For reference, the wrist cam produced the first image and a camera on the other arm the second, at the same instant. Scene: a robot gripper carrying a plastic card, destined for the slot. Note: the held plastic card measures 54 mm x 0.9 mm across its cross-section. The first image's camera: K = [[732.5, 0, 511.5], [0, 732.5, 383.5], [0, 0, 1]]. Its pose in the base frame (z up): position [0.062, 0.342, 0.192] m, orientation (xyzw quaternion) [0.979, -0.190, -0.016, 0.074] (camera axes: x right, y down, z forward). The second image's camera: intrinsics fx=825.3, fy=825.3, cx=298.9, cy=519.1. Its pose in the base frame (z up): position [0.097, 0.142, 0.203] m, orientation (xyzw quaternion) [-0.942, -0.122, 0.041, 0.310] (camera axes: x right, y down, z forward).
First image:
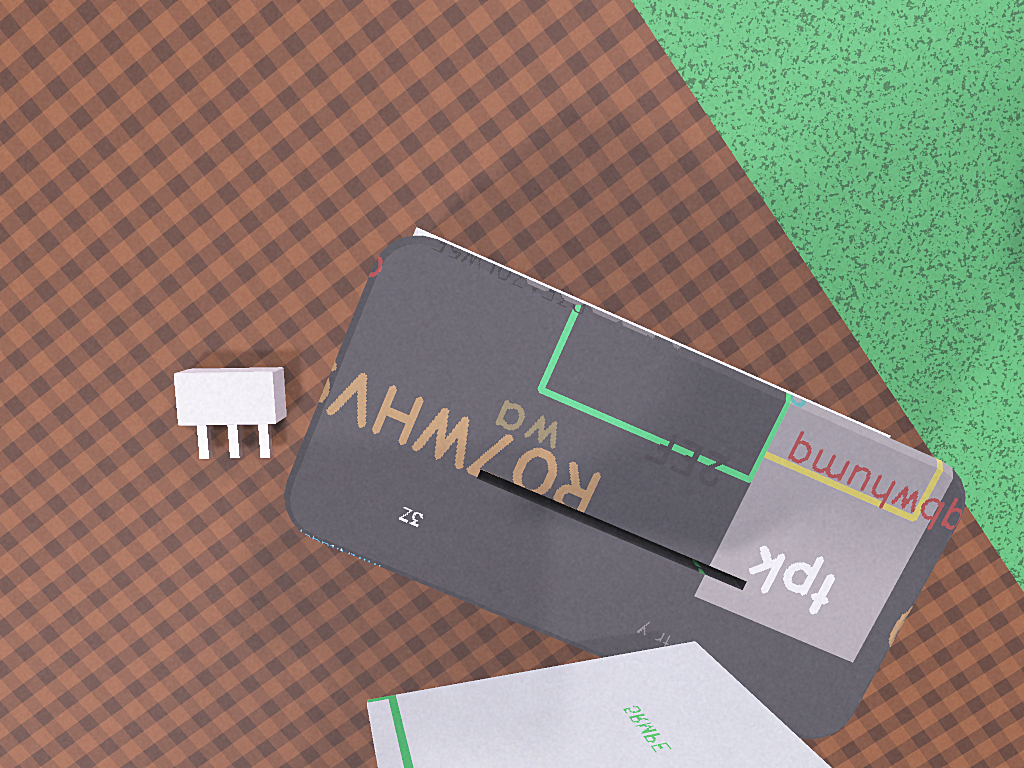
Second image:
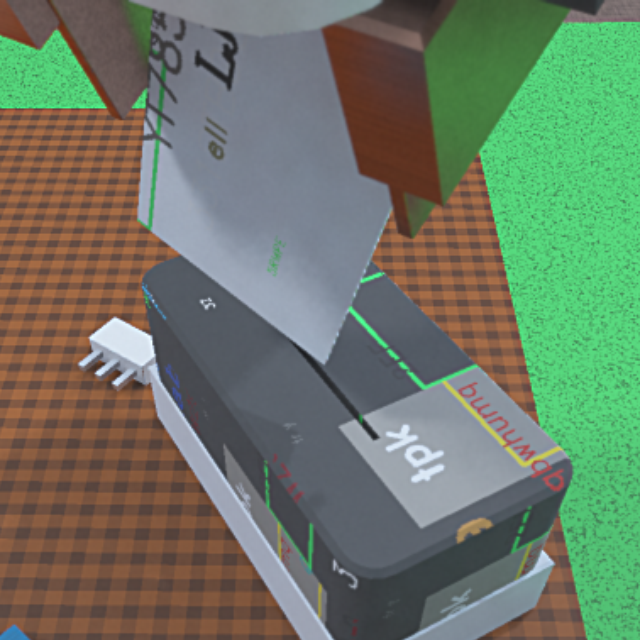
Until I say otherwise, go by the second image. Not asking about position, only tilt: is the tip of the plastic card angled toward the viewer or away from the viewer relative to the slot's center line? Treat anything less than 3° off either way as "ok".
Away

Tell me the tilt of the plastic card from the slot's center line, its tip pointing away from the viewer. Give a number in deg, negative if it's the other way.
11.2

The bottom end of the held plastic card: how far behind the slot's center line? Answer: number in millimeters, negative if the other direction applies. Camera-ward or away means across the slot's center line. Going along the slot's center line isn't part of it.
-1.6

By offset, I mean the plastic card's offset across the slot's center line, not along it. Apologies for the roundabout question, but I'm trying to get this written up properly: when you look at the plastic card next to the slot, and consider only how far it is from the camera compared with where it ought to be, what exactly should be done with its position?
Move it farther from the camera

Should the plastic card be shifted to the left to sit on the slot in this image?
No

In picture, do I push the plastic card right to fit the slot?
Yes

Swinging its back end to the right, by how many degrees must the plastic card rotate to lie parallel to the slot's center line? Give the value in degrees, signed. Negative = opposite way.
-12.7

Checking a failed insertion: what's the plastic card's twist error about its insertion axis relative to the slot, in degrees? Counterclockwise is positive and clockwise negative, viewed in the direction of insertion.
24.4°

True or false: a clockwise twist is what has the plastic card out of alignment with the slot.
False
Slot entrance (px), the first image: (613, 530)
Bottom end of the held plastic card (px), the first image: (541, 670)
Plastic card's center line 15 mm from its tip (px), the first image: (576, 727)
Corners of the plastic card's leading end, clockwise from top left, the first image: (376, 697), (687, 642), (686, 647), (376, 703)
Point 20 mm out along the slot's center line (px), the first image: (629, 573)
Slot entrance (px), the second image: (316, 367)
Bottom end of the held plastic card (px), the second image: (230, 291)
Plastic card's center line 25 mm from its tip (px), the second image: (249, 206)
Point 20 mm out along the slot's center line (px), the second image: (318, 303)
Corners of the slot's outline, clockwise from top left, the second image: (262, 307), (268, 305), (379, 436), (372, 439)
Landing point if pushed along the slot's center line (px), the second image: (237, 374)
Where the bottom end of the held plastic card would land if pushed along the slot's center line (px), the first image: (536, 599)

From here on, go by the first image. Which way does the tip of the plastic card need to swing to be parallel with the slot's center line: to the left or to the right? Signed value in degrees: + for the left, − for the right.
-16.4

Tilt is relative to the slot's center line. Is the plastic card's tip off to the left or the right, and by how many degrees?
The left, 16.4°
